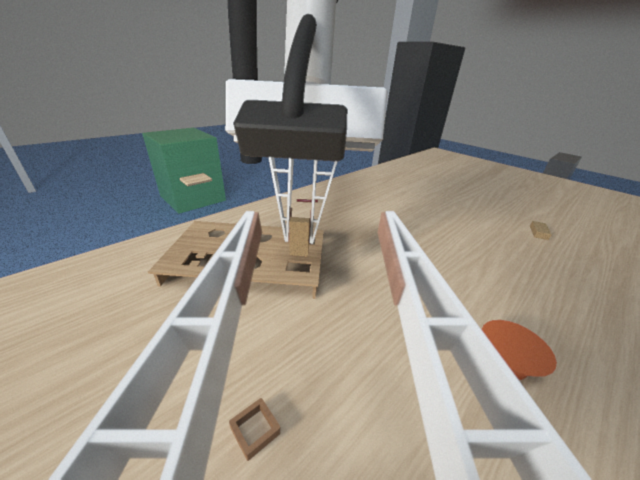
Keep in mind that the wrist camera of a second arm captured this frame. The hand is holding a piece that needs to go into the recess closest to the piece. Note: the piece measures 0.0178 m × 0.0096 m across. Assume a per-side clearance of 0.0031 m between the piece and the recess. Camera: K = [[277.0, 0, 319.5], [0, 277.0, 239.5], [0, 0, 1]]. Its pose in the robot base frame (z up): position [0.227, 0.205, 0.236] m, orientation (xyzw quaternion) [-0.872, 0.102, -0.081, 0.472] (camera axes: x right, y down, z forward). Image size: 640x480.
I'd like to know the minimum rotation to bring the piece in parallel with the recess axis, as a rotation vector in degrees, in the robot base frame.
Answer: [0, 0, 0]
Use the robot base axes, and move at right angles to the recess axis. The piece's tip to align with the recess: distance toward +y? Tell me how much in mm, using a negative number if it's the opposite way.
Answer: 1
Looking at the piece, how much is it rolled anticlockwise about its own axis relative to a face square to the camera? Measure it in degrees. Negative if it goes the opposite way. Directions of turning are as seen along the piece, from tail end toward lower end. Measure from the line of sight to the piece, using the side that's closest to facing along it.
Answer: -7
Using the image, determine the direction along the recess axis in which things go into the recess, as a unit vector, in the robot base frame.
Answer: [0.00, 0.00, -1.00]
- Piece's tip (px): (299, 253)
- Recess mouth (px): (298, 266)
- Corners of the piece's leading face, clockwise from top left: (291, 249), (308, 250), (307, 256), (289, 255)
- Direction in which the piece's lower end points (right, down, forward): [-0.05, 0.84, 0.55]
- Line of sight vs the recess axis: 52°
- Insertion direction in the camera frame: [-0.05, 0.84, 0.54]
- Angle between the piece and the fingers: 23°
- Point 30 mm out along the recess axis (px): (299, 241)
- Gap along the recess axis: 18 mm
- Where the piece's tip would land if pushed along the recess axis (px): (299, 266)
